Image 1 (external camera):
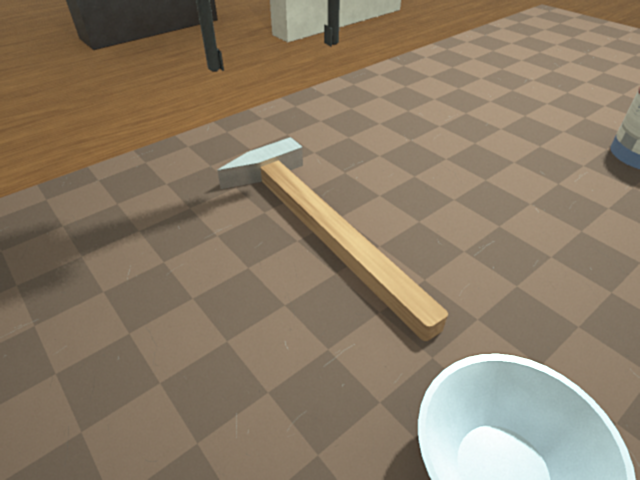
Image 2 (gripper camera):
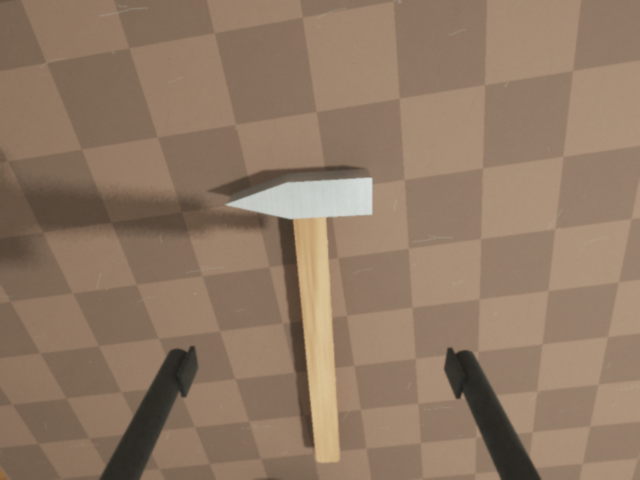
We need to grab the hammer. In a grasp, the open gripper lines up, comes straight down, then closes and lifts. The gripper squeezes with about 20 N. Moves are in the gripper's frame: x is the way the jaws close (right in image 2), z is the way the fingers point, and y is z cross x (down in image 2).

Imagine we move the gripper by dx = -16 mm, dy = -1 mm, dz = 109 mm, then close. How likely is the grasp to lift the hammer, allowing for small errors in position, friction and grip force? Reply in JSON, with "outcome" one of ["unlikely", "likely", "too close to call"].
{"outcome": "too close to call"}
